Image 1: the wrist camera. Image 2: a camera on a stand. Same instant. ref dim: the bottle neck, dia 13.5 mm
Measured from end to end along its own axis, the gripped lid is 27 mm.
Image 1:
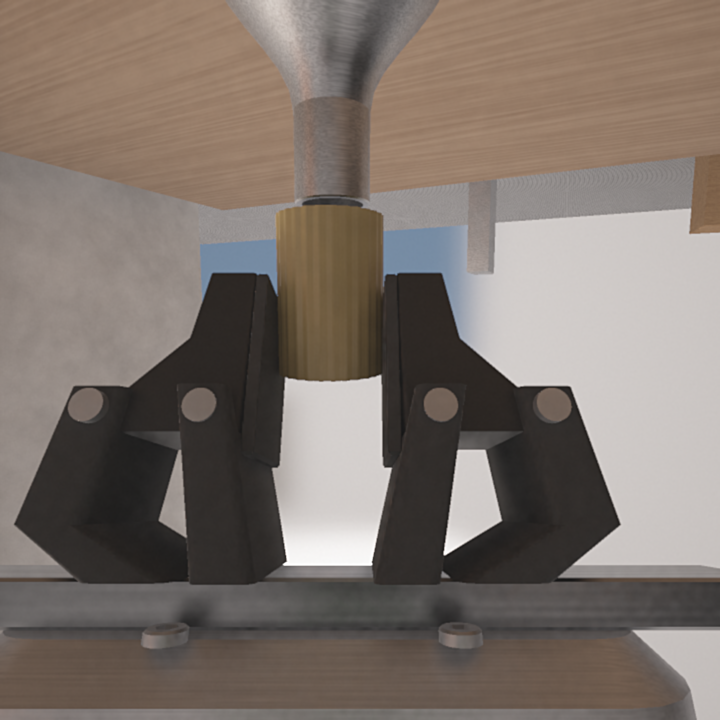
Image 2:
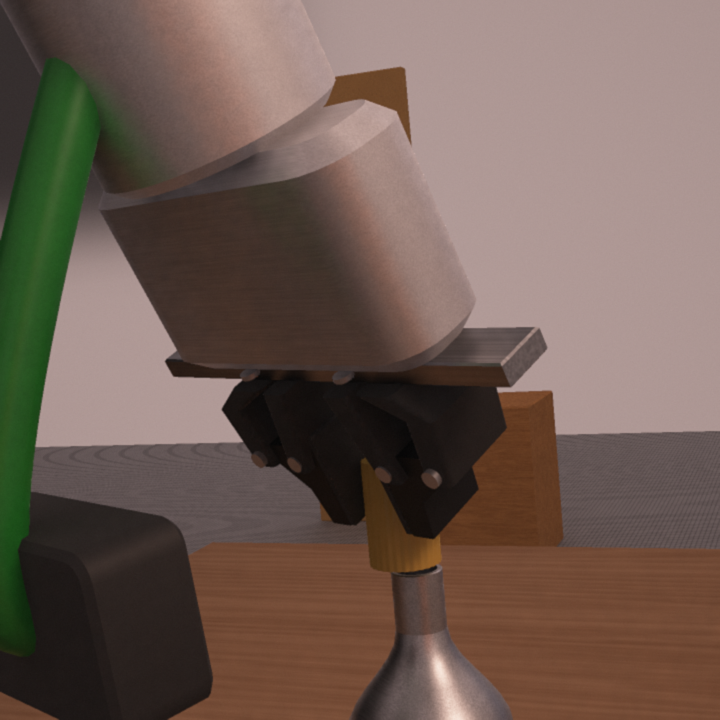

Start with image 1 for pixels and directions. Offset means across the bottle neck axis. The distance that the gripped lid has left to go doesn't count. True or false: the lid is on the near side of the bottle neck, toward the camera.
True
